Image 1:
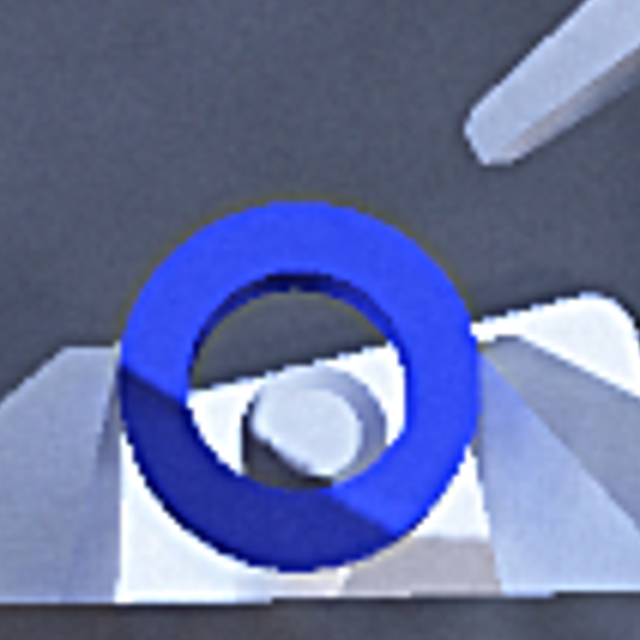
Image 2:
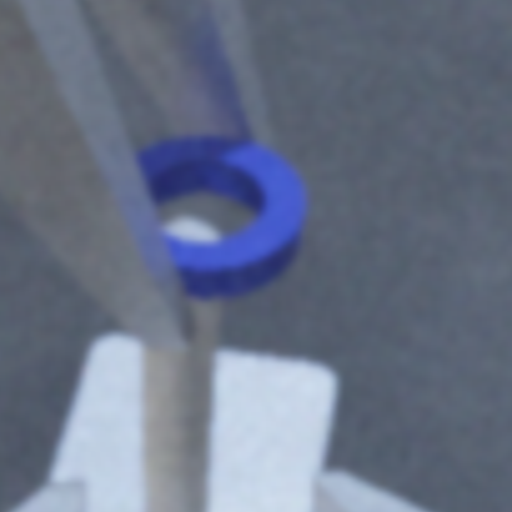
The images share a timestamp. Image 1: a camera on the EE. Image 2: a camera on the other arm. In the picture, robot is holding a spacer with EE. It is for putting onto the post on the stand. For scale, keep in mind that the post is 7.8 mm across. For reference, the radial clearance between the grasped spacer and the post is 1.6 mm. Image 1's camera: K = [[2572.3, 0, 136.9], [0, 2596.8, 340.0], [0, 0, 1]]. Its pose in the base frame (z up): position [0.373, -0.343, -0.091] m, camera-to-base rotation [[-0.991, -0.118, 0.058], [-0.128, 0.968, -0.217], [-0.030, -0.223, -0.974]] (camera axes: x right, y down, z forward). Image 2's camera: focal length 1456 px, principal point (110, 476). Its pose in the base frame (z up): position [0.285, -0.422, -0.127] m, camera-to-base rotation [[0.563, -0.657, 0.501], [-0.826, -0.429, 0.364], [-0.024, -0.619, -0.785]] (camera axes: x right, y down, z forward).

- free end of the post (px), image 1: (315, 432)
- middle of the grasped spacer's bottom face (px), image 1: (296, 396)
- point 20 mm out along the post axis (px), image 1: (333, 344)
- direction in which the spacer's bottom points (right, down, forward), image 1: [0.03, 0.22, 0.97]
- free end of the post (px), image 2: (181, 235)
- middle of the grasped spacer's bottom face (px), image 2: (203, 233)
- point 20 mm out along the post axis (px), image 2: (184, 51)
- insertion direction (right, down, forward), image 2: [0.02, 0.62, 0.78]
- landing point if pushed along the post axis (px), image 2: (203, 234)
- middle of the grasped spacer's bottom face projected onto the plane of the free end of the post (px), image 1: (296, 397)

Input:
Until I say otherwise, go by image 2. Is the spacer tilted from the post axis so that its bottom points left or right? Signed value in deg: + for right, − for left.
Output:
0

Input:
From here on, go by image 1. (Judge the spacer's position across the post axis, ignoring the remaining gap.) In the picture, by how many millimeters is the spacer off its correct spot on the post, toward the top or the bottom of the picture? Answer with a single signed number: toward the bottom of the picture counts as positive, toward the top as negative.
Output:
-1.8 mm
